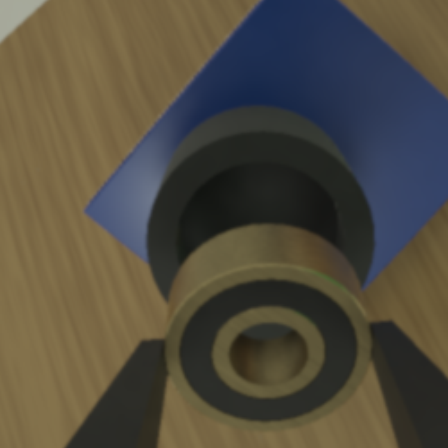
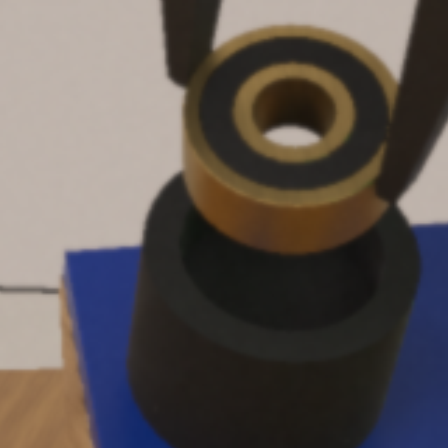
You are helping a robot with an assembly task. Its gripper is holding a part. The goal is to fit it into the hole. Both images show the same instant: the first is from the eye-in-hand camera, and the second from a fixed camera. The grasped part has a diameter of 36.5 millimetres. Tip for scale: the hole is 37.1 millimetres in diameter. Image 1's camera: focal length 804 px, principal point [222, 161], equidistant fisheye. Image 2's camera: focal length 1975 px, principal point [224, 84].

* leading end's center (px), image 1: [265, 310]
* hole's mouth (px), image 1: [260, 244]
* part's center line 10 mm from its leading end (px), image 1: [267, 340]
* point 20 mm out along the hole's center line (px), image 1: [263, 277]
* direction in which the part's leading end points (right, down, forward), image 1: [0.01, -0.39, 0.92]
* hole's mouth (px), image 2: [282, 248]
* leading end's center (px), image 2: [290, 160]
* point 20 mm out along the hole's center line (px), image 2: [298, 173]
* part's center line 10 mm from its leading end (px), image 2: [293, 126]
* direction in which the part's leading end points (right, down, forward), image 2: [-0.01, 0.60, 0.80]
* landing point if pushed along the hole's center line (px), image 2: [270, 262]
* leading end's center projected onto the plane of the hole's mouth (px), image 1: [262, 262]

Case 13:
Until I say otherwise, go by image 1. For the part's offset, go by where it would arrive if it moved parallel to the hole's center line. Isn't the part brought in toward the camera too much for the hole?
No

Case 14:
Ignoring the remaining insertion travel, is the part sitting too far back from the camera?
Yes.

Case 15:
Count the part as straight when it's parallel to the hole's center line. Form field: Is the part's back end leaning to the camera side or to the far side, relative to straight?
The back end leans 10.2° to the far side.

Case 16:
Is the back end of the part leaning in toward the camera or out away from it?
away
